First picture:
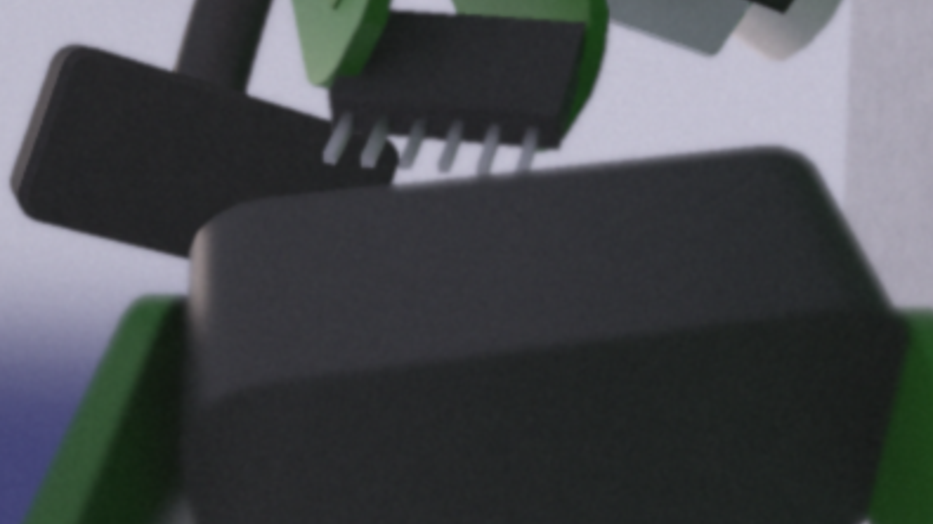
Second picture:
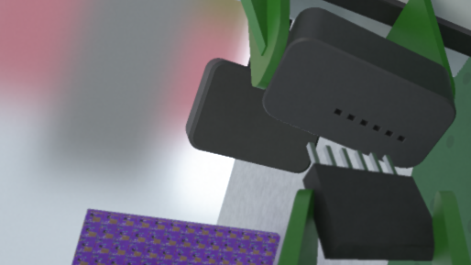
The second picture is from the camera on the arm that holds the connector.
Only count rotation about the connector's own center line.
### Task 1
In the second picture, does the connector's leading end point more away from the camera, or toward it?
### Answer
away

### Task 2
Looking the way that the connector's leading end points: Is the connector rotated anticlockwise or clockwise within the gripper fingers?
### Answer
clockwise

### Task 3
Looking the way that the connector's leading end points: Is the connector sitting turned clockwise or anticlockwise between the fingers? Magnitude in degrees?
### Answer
clockwise, 31°

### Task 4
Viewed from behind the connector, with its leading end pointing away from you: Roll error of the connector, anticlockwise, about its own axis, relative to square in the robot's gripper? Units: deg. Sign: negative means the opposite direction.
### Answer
-31
